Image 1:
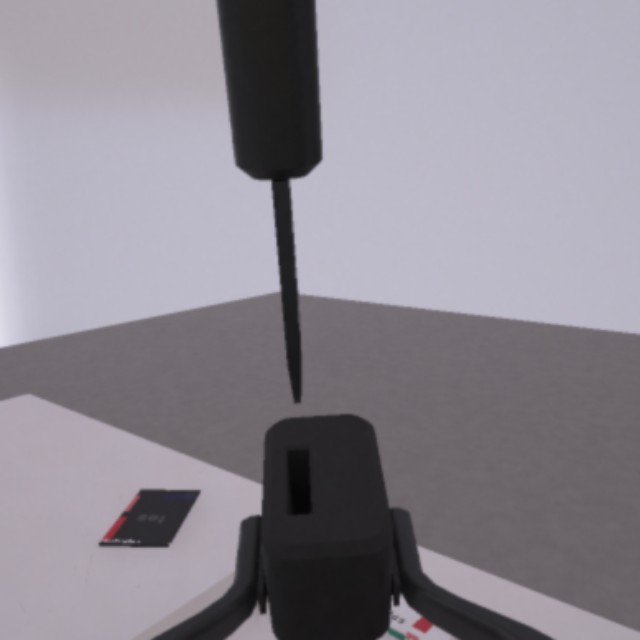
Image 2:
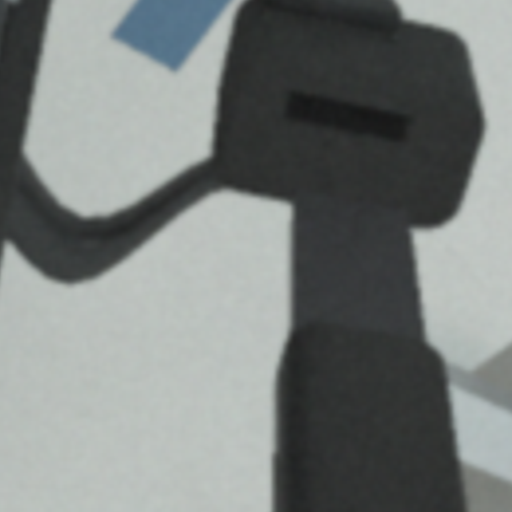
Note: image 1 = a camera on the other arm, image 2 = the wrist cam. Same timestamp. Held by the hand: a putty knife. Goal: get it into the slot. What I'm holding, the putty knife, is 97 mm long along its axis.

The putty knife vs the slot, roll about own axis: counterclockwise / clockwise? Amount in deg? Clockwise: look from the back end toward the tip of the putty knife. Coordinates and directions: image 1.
0 deg
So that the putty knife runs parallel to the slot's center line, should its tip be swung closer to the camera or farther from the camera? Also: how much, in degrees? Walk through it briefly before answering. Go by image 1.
Tip at (297, 377)
50 mm back along its center line: (273, 76)
If it were straight, that would be at (276, 75)
The difference has a component of 0.1 px closer to the camera
At about 1.23 px/mm, that's 0.1 / 1.23 = 0.1 mm
Its back end leans asin(0.1 / 50) = 0° that way
Final answer: 0 deg
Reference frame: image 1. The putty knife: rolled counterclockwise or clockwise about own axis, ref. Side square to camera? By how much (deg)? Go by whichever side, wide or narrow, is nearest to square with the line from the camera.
clockwise, 2 deg
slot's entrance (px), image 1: (298, 477)
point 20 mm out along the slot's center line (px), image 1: (292, 393)
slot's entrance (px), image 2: (347, 118)
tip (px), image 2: (350, 203)
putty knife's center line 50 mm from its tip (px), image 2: (364, 433)
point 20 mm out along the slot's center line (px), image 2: (351, 184)
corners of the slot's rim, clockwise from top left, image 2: (290, 92), (410, 118), (402, 145), (283, 119)
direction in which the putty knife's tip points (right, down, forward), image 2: [-0.03, -0.45, 0.89]
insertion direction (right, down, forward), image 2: [-0.03, -0.46, 0.89]
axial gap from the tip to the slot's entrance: 23.5 mm
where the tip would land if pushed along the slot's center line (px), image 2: (345, 125)
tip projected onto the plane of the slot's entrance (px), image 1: (304, 477)
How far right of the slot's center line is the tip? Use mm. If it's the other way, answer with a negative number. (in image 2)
-0.3
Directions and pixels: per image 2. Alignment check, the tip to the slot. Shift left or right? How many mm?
right, 0.3 mm
